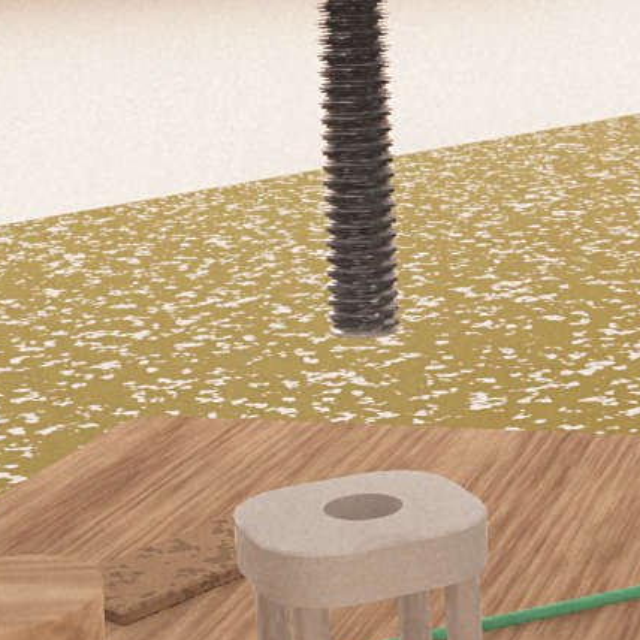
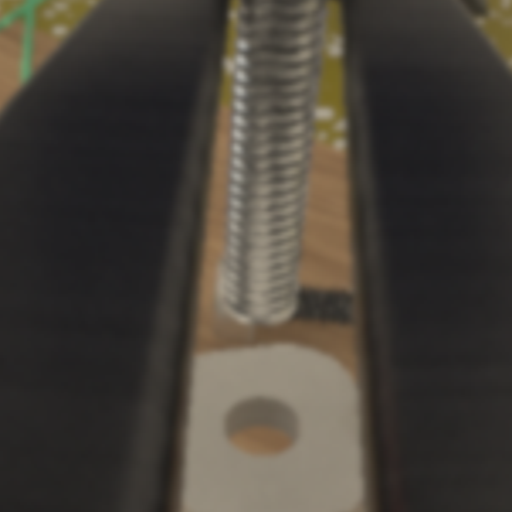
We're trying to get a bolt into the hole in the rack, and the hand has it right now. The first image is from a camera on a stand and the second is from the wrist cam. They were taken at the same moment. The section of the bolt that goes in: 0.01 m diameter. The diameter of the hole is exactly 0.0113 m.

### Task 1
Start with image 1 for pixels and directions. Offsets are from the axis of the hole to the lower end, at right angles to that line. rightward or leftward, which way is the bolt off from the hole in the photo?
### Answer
rightward

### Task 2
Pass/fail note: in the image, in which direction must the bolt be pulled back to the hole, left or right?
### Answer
Left

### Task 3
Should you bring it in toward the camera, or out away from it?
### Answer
In toward the camera

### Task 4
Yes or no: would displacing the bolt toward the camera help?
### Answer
Yes

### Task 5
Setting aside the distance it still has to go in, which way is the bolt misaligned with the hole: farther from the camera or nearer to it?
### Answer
Farther
